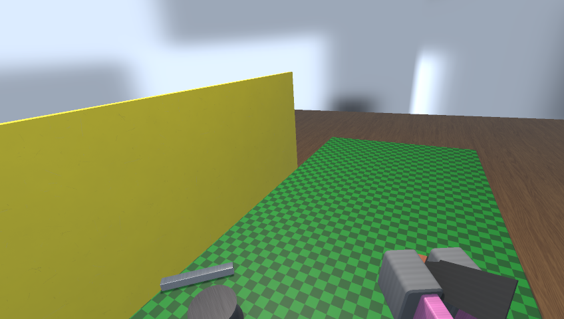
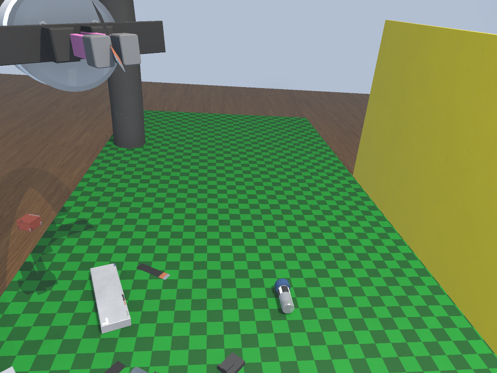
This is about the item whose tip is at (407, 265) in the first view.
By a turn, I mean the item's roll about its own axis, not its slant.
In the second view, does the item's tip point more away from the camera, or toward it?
toward
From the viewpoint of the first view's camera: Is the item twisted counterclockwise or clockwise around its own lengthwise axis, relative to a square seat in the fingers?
clockwise
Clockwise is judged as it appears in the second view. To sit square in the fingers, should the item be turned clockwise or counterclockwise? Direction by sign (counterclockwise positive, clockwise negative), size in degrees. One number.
-32
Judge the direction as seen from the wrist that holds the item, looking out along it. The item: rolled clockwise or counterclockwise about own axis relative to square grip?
clockwise
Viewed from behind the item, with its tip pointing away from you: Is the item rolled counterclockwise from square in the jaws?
no
